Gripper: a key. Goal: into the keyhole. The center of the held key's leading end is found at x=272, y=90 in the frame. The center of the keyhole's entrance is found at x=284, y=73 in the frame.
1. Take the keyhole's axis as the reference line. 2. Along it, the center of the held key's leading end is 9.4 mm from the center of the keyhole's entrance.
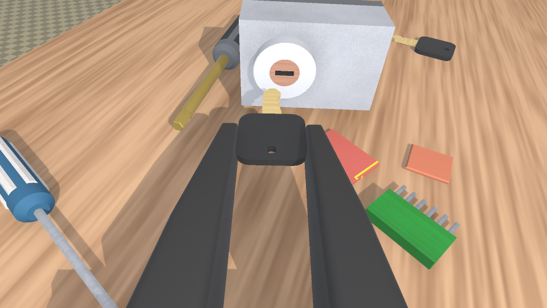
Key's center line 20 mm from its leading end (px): x=272, y=117
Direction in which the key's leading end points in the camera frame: [0.01, -0.71, 0.71]
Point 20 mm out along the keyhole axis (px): x=285, y=97
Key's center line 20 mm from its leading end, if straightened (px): x=272, y=117
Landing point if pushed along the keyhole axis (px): x=272, y=79
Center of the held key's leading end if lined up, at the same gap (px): x=284, y=84
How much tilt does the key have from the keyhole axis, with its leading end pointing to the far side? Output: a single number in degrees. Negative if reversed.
0
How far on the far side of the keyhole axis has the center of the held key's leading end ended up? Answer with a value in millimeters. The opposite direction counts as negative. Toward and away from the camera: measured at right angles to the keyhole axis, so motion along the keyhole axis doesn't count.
3.1
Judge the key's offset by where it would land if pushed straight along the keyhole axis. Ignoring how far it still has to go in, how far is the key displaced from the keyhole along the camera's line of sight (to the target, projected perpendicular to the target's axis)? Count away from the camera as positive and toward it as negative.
+3.1 mm
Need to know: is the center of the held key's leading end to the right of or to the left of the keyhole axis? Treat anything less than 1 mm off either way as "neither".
Left
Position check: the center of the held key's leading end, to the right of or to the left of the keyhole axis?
Left
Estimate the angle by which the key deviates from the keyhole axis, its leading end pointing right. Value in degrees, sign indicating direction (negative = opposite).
0
